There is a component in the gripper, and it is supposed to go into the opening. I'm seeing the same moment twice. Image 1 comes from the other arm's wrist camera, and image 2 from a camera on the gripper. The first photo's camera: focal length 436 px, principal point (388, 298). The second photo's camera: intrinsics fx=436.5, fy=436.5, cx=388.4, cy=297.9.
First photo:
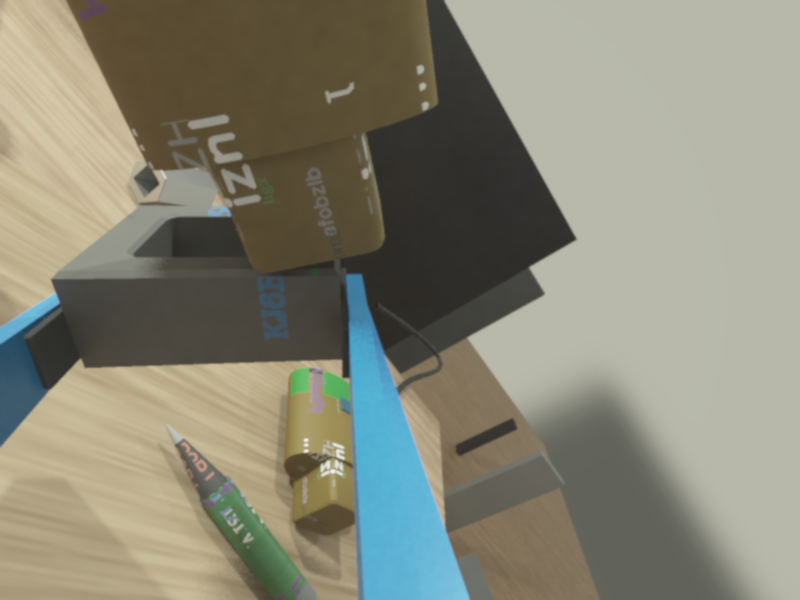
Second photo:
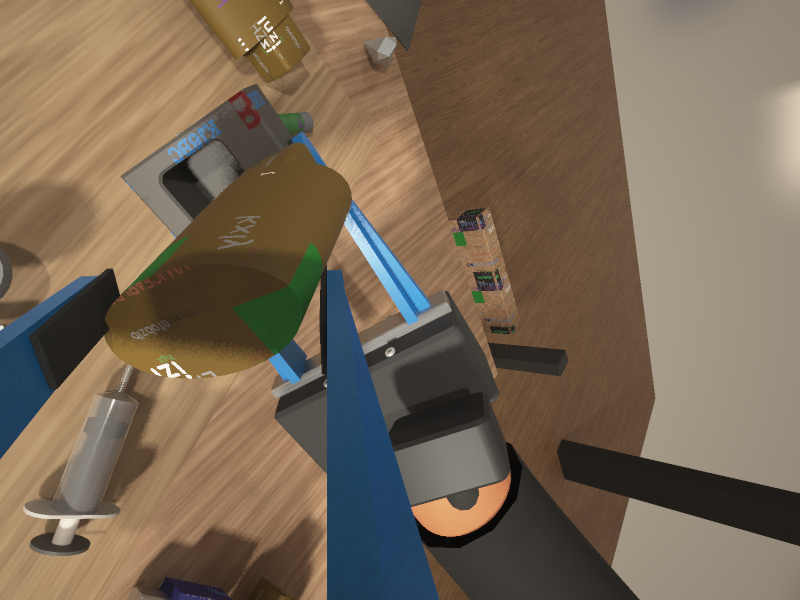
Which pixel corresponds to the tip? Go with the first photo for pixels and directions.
(323, 235)
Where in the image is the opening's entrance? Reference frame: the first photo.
(211, 231)
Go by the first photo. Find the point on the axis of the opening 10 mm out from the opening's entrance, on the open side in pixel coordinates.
(204, 192)
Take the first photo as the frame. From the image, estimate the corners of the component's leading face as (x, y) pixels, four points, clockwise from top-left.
(275, 224), (377, 203), (383, 249), (255, 275)
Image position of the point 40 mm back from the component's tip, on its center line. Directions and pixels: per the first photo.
(261, 29)
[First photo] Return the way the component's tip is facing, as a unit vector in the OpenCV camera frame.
[0.19, 0.82, 0.54]
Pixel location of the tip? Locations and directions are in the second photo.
(294, 187)
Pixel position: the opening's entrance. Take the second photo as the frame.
(213, 191)
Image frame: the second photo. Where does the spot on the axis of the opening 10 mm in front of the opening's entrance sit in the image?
(204, 200)
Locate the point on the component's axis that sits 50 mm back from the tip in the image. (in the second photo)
(240, 265)
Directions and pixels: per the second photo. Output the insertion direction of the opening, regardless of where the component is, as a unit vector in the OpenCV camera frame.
[-0.05, -0.51, 0.86]
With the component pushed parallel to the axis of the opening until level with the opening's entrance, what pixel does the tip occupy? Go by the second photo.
(296, 184)
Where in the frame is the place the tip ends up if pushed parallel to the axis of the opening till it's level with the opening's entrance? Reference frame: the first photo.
(323, 253)
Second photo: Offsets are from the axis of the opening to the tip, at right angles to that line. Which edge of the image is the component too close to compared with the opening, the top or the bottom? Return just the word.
top
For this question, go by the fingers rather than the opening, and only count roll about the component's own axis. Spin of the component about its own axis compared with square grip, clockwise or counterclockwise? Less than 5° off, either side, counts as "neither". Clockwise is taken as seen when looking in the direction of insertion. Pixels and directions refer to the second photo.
counterclockwise
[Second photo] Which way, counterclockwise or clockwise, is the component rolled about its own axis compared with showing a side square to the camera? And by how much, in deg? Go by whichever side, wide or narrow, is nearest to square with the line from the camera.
clockwise, 24°
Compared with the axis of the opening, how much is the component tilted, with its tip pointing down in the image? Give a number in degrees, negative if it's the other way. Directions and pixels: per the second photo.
-9
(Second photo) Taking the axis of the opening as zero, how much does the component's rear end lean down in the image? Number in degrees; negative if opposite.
9
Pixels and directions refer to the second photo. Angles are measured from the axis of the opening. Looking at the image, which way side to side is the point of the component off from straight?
Right
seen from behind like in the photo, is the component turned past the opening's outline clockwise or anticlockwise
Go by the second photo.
clockwise
